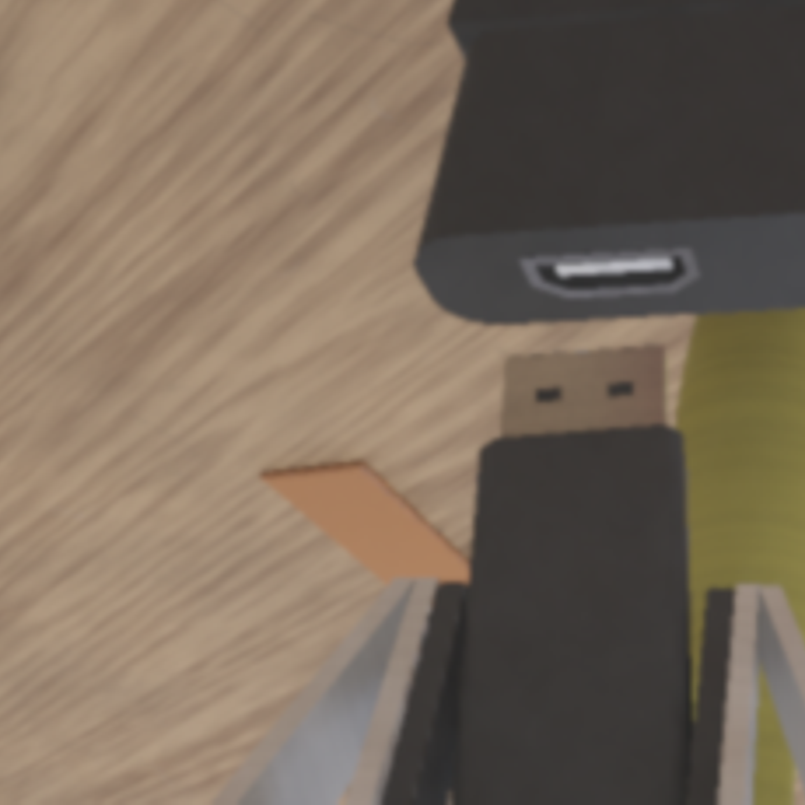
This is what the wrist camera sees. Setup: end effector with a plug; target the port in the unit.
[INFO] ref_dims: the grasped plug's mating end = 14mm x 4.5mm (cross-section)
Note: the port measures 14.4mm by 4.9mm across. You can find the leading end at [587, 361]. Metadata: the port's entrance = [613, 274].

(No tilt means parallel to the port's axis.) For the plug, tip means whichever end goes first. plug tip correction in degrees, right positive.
6.2
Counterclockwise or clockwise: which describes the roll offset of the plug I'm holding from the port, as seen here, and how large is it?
Clockwise, 8.8°.
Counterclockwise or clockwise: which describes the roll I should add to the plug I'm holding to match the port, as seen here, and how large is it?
Counterclockwise, 8.8°.
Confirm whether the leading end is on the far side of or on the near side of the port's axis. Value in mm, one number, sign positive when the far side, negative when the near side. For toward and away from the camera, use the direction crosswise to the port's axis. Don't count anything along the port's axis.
-3.1
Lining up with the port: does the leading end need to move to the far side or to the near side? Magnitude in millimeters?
3.1 mm to the far side
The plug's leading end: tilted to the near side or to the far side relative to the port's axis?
Far side
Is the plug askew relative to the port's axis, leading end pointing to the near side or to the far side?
Far side
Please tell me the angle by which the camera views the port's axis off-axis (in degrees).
58.0
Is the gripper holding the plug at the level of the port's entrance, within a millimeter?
No
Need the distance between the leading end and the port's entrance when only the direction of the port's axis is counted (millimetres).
11.3
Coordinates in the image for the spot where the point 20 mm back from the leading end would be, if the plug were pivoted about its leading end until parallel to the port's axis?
[554, 586]
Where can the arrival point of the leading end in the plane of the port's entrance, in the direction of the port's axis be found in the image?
[603, 255]
